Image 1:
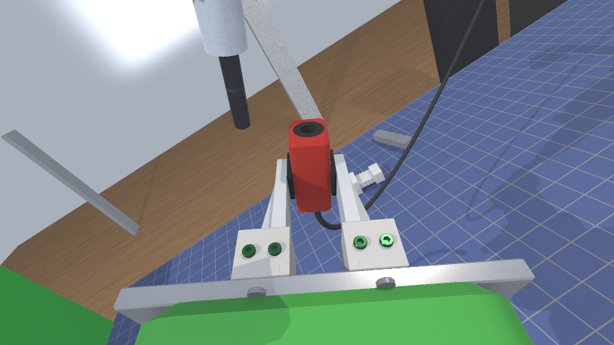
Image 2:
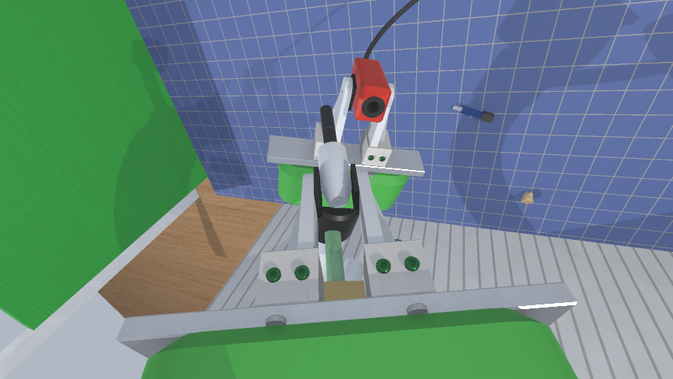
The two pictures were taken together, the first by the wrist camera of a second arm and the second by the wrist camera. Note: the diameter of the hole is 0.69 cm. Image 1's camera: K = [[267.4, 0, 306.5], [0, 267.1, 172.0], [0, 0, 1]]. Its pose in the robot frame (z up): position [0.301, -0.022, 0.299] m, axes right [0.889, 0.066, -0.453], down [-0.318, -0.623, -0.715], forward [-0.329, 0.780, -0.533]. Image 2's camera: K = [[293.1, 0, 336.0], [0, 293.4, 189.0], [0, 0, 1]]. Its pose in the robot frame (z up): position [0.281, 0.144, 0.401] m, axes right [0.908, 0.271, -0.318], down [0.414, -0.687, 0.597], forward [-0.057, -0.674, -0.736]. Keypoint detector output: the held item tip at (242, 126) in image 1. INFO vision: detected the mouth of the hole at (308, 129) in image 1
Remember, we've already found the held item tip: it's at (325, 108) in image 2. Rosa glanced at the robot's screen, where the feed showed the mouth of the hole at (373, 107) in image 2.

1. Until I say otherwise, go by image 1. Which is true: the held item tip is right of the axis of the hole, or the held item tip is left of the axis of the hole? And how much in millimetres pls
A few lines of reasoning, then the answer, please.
Tip at (242, 126), hole at (308, 129)
Gap along the axis ≈ 4.6 mm
Pushed straight in, it lands at (245, 136)
Its miss has a component of 63.4 px left
Scale that way ≈ 2.49 px/mm
Offset = 63.4 / 2.49 = 25.5 mm
Answer: Left, 25.5 mm
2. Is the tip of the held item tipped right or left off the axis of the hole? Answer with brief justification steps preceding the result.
Tip at (242, 126)
30 mm back along its center line: (227, 47)
If it were straight, that would be at (222, 43)
The difference has a component of 5.6 px right
At about 3.22 px/mm, that's 5.6 / 3.22 = 1.7 mm
Its tail end leans asin(1.7 / 30) = 3° that way, so its tip points left
Answer: Left
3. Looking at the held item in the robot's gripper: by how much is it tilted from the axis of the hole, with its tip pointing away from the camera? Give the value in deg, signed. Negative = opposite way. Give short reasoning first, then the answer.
Tip at (242, 126)
30 mm back along its center line: (227, 47)
If it were straight, that would be at (222, 43)
The difference has a component of 3.6 px toward the camera
At about 0.77 px/mm, that's 3.6 / 0.77 = 4.7 mm
Its tail end leans asin(4.7 / 30) = 9° that way, so its tip points away from the camera
Answer: 9
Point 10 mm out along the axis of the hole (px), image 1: (306, 105)
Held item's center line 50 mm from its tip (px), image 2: (336, 187)
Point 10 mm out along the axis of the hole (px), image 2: (376, 117)
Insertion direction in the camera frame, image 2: [-0.06, -0.71, 0.70]
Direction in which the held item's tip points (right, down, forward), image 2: [-0.11, -0.81, 0.58]
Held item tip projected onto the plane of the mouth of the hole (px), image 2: (325, 104)
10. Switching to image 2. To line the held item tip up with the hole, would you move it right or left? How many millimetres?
Right, 24.4 mm
